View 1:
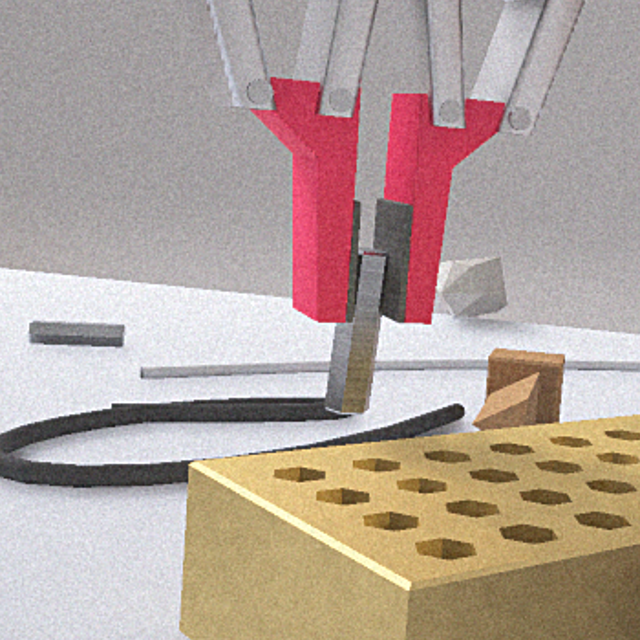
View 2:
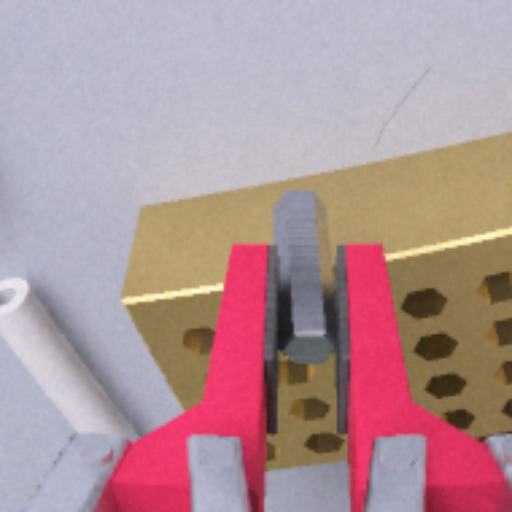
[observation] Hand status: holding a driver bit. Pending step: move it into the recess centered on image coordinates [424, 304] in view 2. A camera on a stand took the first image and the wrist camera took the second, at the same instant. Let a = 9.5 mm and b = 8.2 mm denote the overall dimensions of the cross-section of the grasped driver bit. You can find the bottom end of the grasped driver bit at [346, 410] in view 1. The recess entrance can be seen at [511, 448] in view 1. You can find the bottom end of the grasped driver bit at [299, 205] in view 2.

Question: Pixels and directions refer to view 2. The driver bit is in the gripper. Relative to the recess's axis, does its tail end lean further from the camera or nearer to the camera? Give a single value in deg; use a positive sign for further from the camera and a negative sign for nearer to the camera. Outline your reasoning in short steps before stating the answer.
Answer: If it were straight, the driver bit would be seen about 41° from end-on
It's seen about 43° from end-on
Its tail end leans 43 - 41 = 2° further from the camera, so its tip points nearer to the camera
Answer: 2
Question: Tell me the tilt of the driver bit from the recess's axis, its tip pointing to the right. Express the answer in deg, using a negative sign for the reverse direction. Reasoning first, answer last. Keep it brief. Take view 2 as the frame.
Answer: Tip at [299, 205]
30 mm back along its center line: [308, 334]
If it were straight, that would be at [297, 329]
The difference has a component of 9.8 px to the right
At about 6.51 px/mm, that's 9.8 / 6.51 = 1.5 mm
Its tail end leans asin(1.5 / 30) = 3° that way, so its tip points to the left
Answer: -3
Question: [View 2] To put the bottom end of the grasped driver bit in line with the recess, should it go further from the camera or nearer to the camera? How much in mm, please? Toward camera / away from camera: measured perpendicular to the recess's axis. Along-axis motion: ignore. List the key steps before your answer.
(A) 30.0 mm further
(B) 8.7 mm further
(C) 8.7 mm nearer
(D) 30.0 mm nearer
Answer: View 2: tip at [299, 205], recess at [424, 304]
View 1: tip at [346, 410], recess at [511, 448]
Let g be the gap along the axis, d the offset away from view 2's camera, and s the offset to the right in view 2
s ≈ -22.1 mm
In view 2 it looks -20.5 mm out along the axis: 0.73 g + 0.68 d + 0.05 s = -20.5
In view 1 it looks 5.0 mm out along the axis: 0.97 g - 0.21 d + 0.12 s = 5.0
Solving: g = 1.4 mm, d = -30.0 mm
Answer: A
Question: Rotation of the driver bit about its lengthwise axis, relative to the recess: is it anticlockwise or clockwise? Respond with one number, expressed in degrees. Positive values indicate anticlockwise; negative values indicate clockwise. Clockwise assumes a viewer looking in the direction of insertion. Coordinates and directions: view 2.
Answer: -14
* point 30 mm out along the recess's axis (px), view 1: [525, 295]
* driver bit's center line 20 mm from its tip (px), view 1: [359, 314]
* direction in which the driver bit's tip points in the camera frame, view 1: [-0.15, 0.98, 0.10]
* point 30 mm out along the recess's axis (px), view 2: [439, 423]
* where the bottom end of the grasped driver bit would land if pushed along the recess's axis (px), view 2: [299, 199]
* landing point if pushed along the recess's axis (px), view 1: [345, 417]
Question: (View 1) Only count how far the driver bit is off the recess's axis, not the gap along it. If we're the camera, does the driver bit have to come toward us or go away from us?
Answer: toward us
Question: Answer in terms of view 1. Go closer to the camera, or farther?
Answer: Closer.
